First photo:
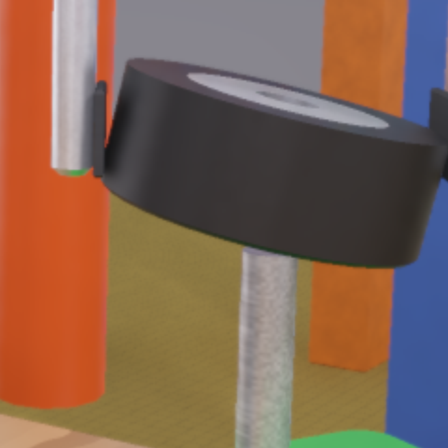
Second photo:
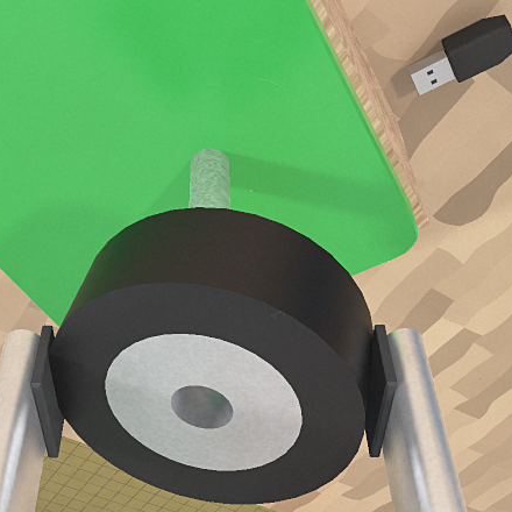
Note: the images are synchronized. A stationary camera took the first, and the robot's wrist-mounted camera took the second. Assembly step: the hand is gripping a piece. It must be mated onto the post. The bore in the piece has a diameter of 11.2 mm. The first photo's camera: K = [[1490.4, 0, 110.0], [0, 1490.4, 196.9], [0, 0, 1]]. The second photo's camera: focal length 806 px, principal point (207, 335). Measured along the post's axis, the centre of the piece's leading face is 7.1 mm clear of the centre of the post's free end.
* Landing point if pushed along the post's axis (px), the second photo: (225, 302)
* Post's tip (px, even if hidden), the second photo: (209, 324)

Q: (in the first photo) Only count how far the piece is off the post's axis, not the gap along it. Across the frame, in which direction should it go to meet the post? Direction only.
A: right

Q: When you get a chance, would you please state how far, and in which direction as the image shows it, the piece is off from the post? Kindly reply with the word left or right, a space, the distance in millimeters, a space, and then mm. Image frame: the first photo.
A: left 2.5 mm
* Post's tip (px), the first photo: (270, 250)
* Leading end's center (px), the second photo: (225, 327)
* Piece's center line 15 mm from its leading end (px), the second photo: (208, 383)

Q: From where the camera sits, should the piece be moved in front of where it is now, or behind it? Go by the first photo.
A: behind

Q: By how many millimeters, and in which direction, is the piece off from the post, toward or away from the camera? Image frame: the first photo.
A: 6.5 mm toward the camera
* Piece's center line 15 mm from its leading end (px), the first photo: (278, 133)
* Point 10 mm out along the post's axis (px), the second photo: (209, 360)
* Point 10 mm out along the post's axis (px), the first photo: (272, 195)

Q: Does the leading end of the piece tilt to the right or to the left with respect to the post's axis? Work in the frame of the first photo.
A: Left

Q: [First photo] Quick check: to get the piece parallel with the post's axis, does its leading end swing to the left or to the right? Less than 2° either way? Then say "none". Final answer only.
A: Right
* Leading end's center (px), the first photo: (257, 217)
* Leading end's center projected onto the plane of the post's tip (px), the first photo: (255, 257)

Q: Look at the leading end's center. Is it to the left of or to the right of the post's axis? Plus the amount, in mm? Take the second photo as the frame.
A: 3.1 mm right

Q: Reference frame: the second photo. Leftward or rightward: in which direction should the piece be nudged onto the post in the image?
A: Leftward
